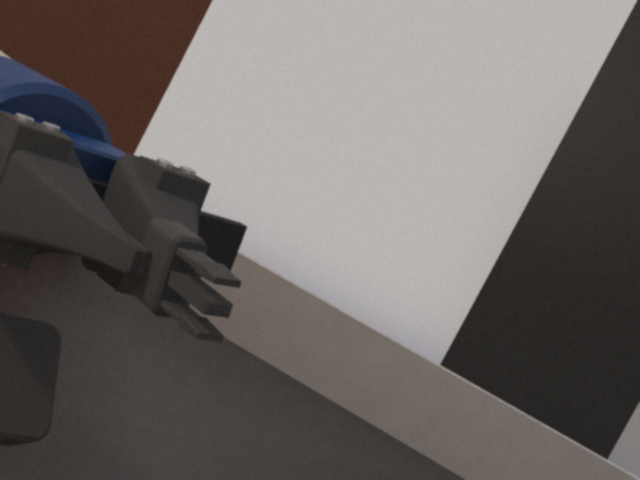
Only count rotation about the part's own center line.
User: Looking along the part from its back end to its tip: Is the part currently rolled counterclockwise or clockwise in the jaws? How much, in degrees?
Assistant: clockwise, 5°
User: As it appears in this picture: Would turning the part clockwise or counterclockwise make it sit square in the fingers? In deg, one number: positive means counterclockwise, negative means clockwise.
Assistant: -5
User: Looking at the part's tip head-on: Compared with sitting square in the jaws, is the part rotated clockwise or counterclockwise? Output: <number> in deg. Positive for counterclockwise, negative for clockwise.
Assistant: 5
